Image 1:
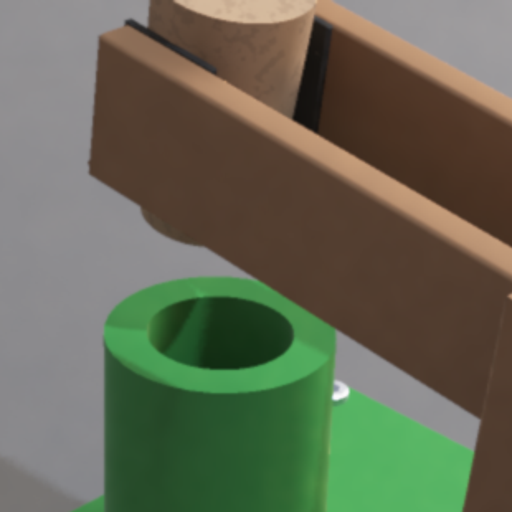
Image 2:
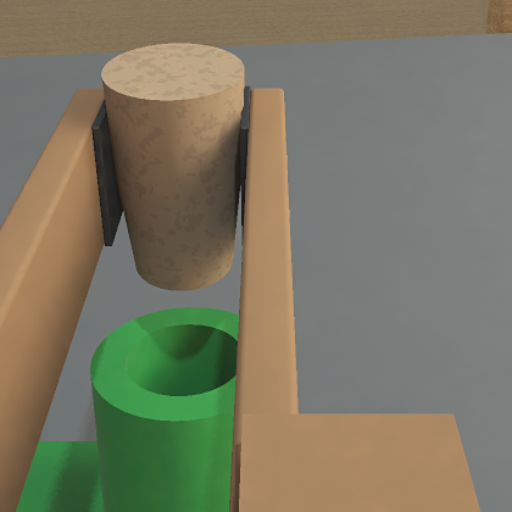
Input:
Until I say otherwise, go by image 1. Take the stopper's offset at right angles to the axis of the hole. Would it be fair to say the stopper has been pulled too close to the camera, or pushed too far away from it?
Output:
pushed

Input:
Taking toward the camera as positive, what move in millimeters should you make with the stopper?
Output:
3.2 mm

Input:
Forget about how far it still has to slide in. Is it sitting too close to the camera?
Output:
No

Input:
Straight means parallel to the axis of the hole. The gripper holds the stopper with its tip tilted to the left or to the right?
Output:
The tip is tilted to the left.

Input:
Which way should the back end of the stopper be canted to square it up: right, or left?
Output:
It should be canted left.

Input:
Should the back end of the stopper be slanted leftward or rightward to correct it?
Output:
It should be slanted leftward.

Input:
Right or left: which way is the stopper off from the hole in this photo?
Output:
It's off to the left.

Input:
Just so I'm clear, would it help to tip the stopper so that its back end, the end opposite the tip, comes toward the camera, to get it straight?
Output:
No

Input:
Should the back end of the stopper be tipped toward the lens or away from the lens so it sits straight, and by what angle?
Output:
Away from the lens, 5°
